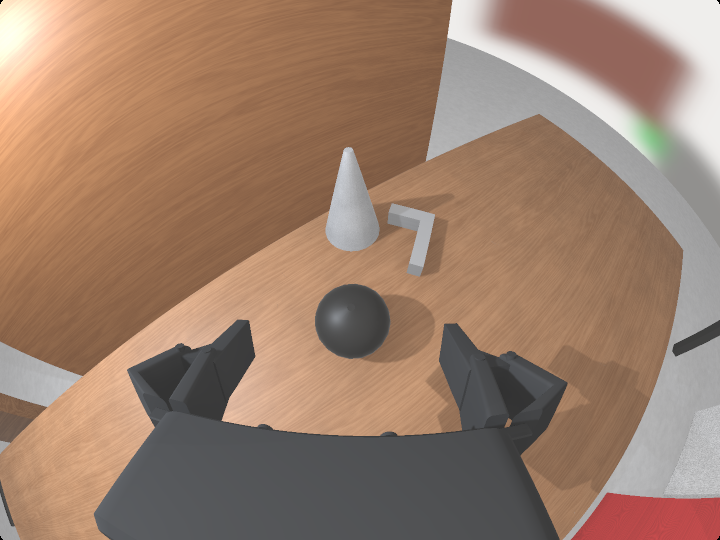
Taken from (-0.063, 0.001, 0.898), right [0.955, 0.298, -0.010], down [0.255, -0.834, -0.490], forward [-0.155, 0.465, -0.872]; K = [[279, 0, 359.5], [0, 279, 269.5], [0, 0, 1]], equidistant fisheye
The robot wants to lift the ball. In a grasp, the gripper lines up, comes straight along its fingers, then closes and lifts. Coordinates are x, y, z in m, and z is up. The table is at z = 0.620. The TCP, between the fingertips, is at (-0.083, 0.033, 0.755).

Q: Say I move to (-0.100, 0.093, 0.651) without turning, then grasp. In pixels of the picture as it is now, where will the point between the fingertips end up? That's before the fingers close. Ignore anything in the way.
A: (354, 307)

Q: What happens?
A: It's held firmly, and lifts cleanly.

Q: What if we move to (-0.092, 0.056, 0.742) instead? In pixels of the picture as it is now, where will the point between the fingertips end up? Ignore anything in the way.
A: (344, 310)

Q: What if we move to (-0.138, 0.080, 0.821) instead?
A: (255, 167)
